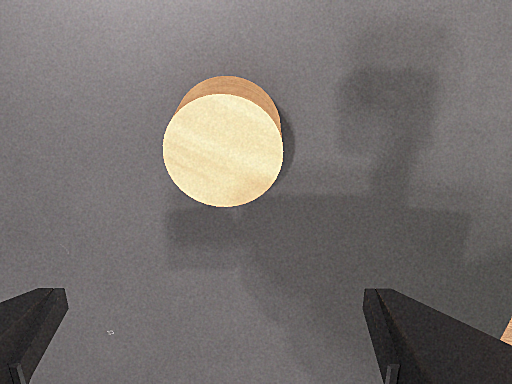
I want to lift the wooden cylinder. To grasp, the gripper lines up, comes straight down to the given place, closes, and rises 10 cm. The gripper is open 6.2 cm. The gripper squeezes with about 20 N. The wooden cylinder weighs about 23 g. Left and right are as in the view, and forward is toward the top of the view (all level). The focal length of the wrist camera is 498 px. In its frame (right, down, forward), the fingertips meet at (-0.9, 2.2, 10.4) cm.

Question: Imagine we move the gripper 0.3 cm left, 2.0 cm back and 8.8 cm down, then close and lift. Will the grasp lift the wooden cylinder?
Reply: No.

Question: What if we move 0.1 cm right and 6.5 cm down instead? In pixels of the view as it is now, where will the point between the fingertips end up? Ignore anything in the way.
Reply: (233, 173)
